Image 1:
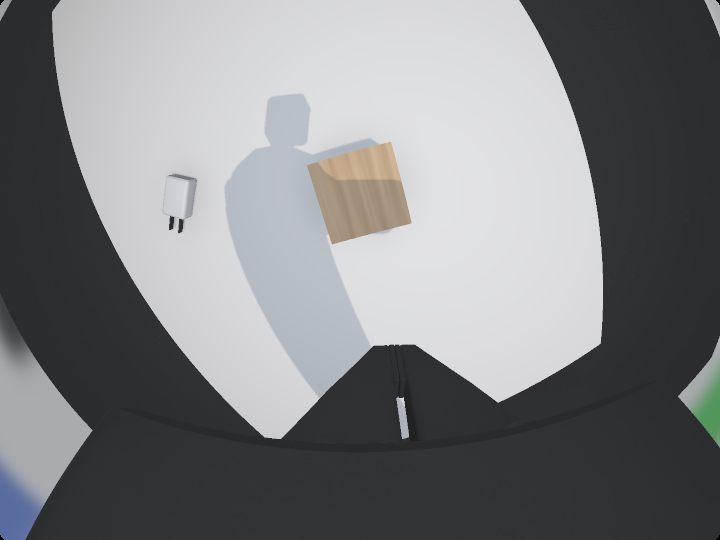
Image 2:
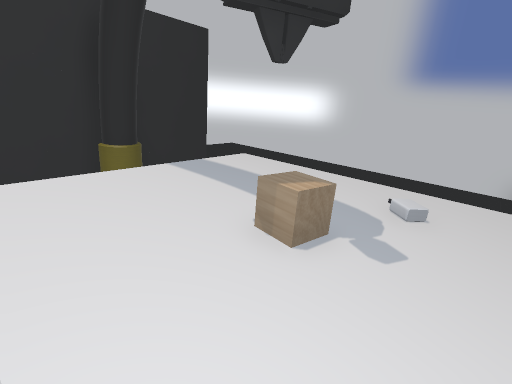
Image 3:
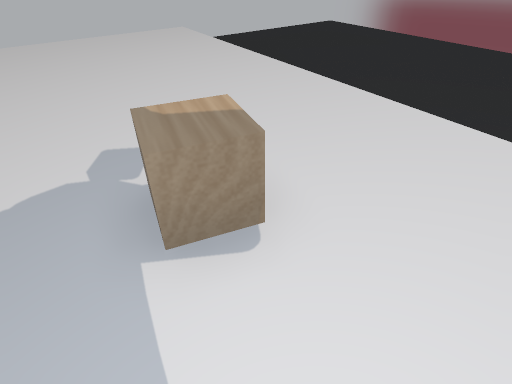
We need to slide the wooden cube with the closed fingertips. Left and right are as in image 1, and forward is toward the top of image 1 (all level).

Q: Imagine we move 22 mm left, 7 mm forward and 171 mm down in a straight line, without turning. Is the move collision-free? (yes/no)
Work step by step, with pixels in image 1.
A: Path of the gripper's tip: (393, 353) to (349, 224)
Height above the table: 172 mm to 1 mm
After 115 mm, a finger hits the wooden cube at (348, 239).
Answer: no
